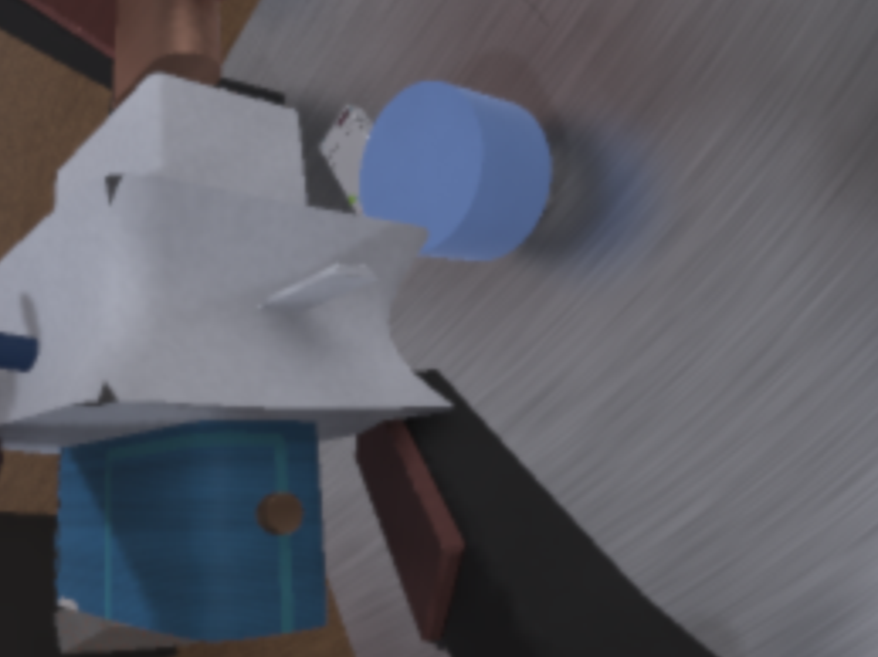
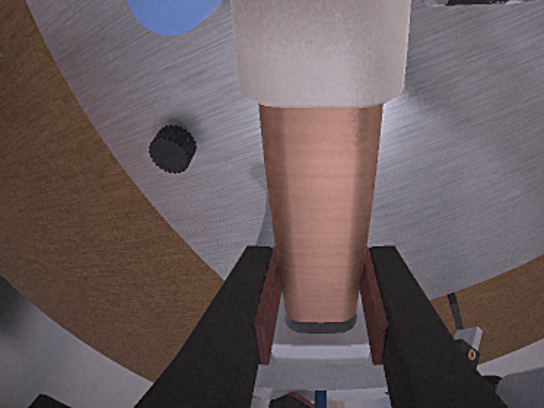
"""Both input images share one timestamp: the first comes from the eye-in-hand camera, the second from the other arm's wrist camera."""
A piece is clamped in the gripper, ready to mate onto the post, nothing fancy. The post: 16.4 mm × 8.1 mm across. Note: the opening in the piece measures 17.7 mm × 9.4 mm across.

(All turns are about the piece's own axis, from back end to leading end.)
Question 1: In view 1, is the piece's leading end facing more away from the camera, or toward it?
Away
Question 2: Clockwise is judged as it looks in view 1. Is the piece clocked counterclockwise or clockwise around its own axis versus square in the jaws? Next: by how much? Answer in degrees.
29° clockwise
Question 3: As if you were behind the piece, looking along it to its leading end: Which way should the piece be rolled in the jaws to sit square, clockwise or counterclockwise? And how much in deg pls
29° counterclockwise
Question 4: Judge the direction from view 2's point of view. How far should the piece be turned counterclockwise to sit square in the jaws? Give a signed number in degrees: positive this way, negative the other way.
-29
